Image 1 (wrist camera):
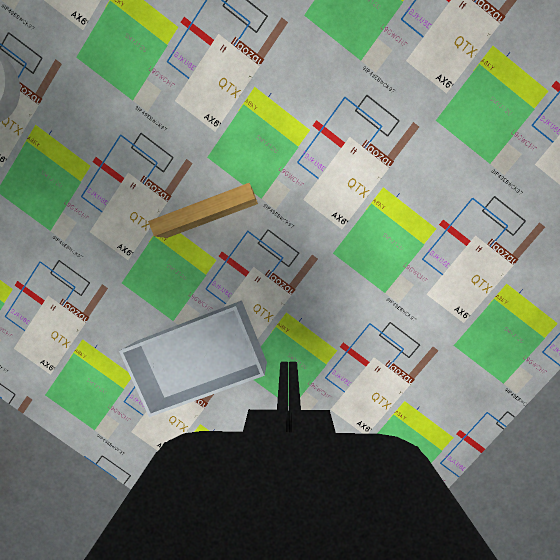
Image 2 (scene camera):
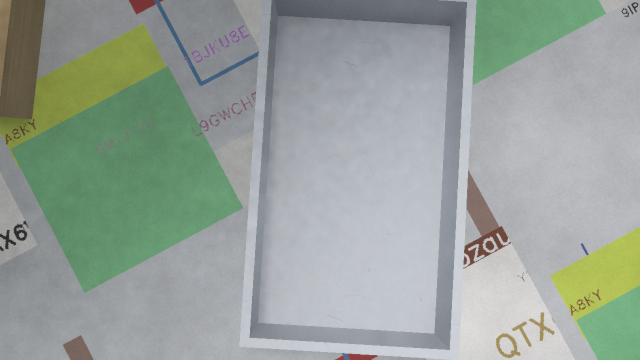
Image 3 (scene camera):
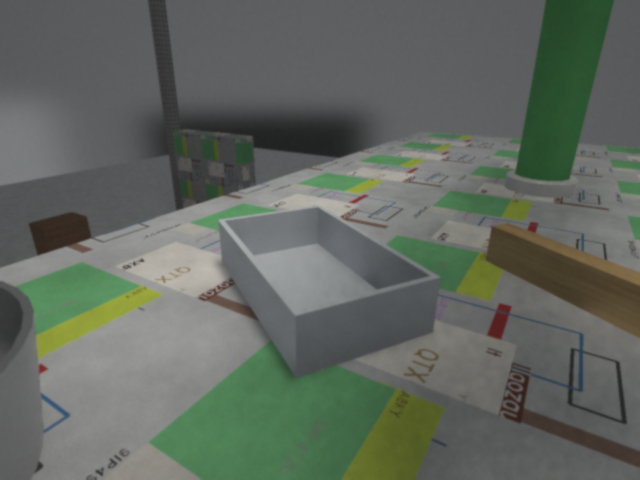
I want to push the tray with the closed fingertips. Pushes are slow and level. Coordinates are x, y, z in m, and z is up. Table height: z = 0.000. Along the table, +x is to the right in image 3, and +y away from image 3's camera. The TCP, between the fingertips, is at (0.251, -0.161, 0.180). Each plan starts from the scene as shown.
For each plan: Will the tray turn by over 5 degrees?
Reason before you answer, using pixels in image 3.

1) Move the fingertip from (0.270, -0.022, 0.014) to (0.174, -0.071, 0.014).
Center of mass: (311, 276)
Path: (421, 260) to (295, 290)
Looking along the push, its line passes 0.015 m left of the center of mass.
Pushing on the left turns it clockwise.
Answer: Yes.

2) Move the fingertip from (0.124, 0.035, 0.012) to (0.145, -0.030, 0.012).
Center of mass: (311, 276)
Path: (246, 234) to (259, 265)
Looking along the push, its line passes 0.032 m right of the center of mass.
Pushing on the right turns it counterclockwise.
Answer: Yes.
